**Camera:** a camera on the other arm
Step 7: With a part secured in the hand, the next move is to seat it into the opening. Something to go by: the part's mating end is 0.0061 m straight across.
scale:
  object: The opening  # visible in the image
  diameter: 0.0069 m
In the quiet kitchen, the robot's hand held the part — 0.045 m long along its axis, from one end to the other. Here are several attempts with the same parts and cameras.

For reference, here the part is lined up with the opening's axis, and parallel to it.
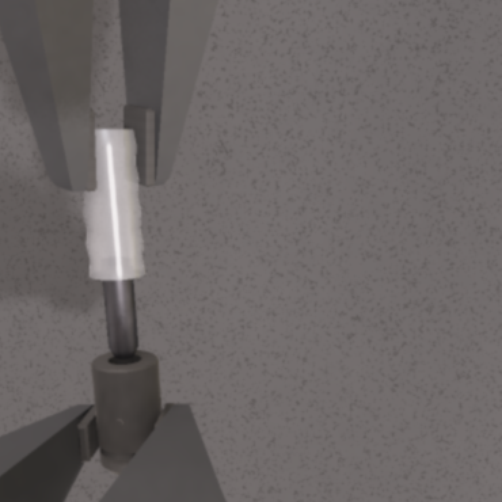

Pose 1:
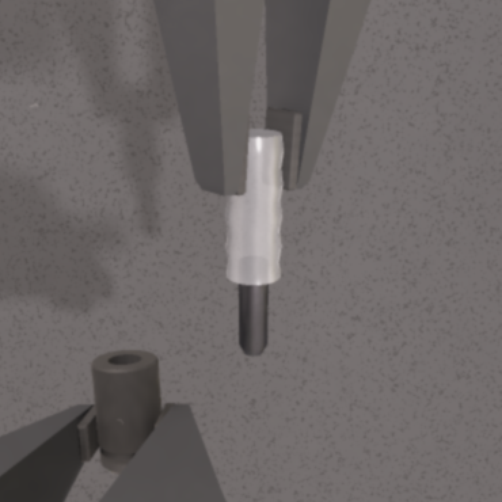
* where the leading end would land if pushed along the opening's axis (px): [253, 354]
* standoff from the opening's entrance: 0.4 mm

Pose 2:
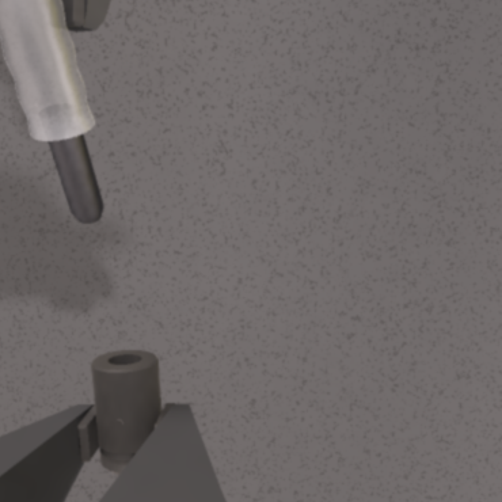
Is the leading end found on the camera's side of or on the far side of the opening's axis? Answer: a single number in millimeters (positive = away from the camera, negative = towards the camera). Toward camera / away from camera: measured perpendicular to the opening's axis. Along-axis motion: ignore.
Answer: -5.8
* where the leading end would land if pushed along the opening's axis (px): [104, 370]
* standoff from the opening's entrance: 29.7 mm

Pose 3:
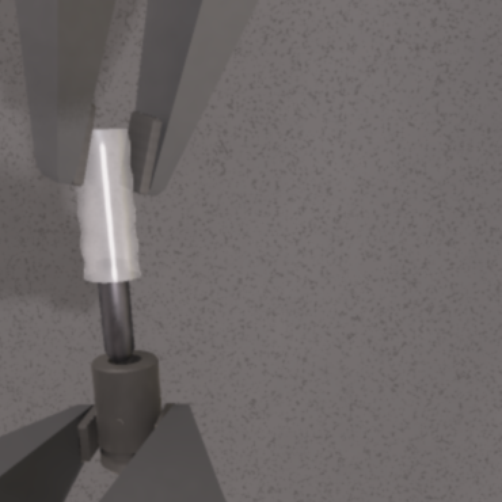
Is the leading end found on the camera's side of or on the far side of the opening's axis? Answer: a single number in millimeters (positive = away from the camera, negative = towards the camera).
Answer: -1.4
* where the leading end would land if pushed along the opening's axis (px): [120, 362]
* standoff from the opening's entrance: 0.7 mm

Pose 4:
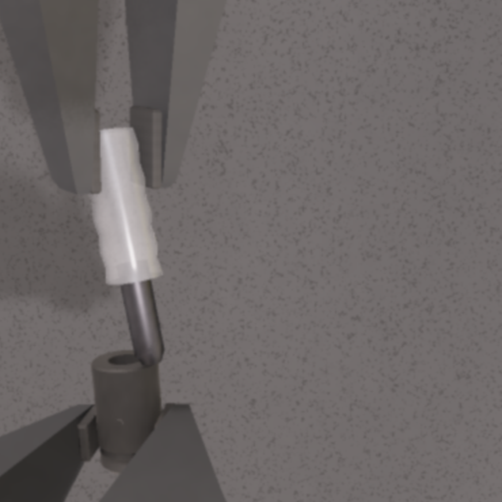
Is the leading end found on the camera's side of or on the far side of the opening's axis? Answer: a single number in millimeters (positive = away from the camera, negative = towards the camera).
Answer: -5.6
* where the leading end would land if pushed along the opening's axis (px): [152, 366]
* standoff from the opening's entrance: 0.8 mm

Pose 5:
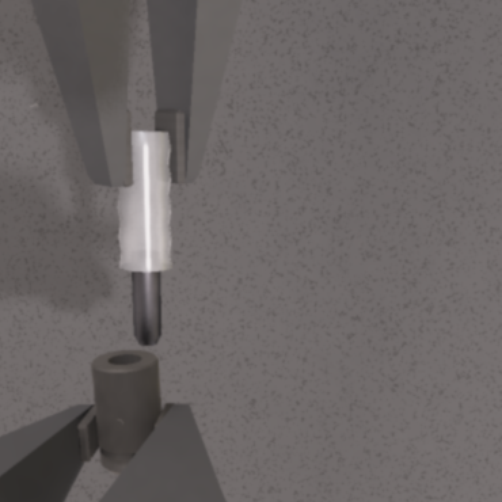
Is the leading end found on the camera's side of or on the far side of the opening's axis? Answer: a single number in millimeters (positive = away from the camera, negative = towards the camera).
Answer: 9.1
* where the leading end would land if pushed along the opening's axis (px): [148, 344]
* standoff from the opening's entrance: 0.2 mm
